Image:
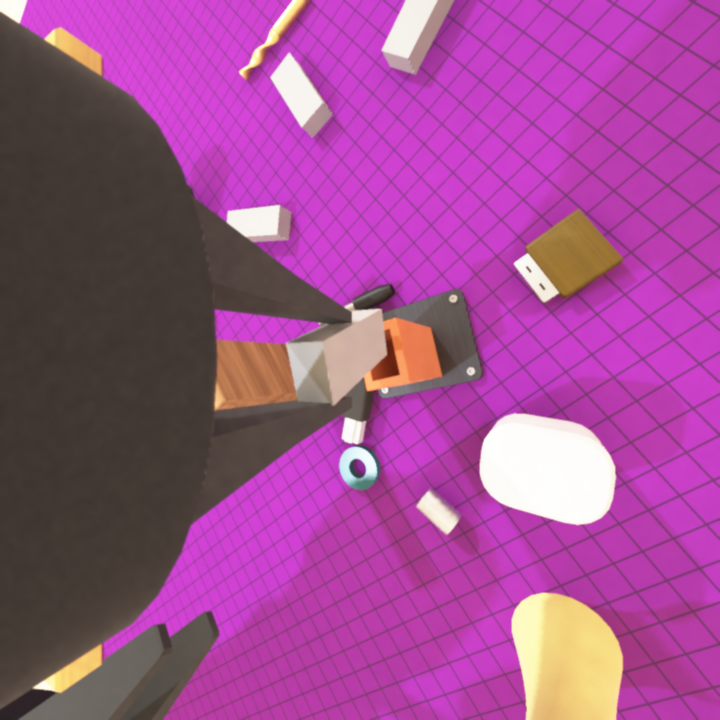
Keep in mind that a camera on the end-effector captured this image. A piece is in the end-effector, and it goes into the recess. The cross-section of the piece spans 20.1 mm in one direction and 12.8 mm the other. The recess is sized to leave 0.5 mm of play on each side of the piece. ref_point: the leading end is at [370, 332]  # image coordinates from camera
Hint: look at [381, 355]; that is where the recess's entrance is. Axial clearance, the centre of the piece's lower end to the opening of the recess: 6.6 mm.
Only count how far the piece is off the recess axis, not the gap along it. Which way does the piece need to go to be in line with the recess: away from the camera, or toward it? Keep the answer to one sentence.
It needs to go toward the camera.
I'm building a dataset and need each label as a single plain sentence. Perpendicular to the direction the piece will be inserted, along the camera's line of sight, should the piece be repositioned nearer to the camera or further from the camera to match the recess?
It should be repositioned nearer to the camera.
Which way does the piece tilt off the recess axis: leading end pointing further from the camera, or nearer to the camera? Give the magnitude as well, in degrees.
7° further
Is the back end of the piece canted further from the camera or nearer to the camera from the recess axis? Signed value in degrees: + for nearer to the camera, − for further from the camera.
7
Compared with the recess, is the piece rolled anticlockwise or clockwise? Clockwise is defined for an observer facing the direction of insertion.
Clockwise
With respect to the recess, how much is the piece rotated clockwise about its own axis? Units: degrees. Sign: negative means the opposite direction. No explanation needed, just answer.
13
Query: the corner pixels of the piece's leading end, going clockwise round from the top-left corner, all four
[354, 310], [381, 308], [387, 354], [360, 354]
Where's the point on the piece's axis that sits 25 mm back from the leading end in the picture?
[347, 348]
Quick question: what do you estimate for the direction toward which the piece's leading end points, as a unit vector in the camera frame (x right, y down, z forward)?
[0.38, -0.31, 0.87]
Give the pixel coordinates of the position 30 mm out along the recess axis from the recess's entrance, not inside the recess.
[347, 354]
